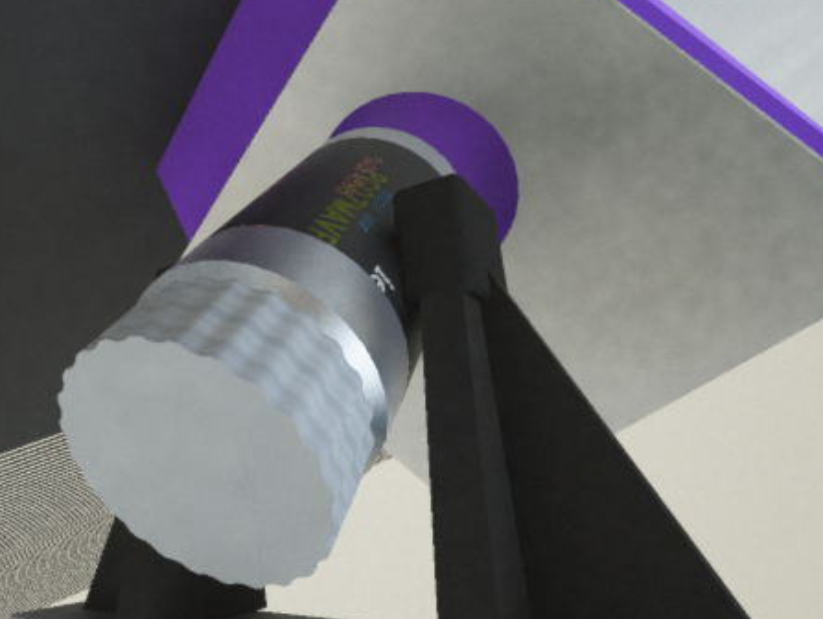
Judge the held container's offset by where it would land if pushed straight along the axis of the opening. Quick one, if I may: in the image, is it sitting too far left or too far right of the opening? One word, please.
left
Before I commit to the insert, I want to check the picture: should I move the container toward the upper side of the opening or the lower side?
Move it toward the lower side in the picture.
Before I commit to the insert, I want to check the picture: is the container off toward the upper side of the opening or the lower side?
It's off toward the upper side in the picture.
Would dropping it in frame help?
Yes
